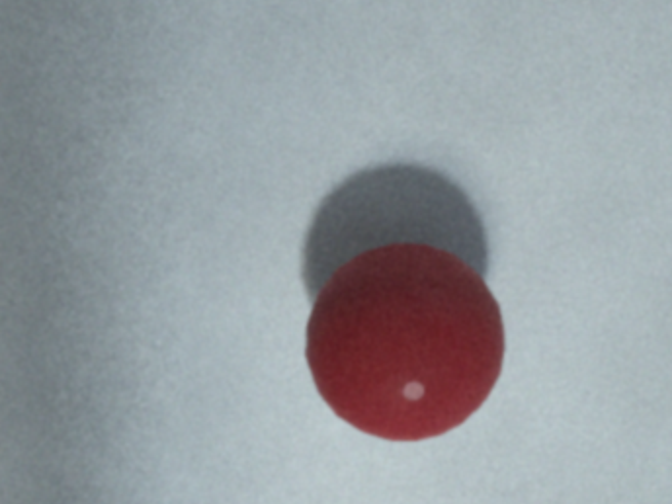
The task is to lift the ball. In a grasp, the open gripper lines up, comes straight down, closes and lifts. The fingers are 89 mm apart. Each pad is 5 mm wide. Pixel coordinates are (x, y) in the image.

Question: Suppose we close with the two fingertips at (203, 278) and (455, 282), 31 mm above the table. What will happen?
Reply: A finger hits the ball on the way in.
